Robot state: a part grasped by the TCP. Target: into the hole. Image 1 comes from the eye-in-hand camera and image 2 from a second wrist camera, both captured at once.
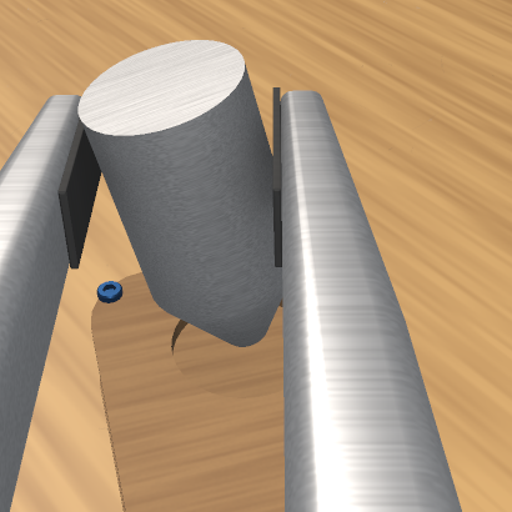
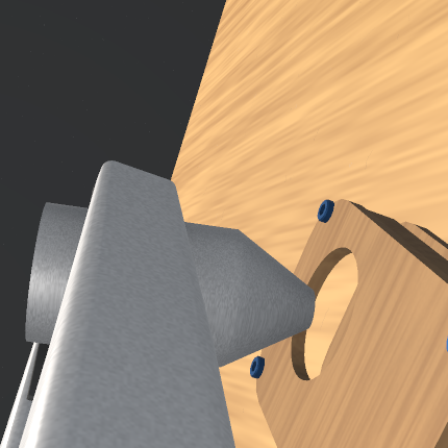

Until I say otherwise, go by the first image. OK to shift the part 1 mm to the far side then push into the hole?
No. Tilt the part's rear end 12° right, pivoting on its tip. Then make that move, and push it straight in.
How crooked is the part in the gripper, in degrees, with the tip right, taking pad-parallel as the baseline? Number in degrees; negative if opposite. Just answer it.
13
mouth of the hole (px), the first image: (245, 340)
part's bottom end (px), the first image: (247, 331)
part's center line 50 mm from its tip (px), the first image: (179, 137)
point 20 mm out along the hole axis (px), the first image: (242, 268)
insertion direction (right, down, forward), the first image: [0.04, 0.85, 0.53]
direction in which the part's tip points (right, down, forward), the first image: [0.26, 0.83, 0.50]
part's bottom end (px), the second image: (309, 309)
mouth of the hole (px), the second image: (322, 313)
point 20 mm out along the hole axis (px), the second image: (241, 286)
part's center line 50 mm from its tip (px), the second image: (89, 278)
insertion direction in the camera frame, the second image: [0.94, 0.31, 0.16]
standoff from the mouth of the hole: 4 mm
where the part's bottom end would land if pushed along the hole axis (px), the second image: (323, 313)
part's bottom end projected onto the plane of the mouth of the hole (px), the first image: (247, 343)
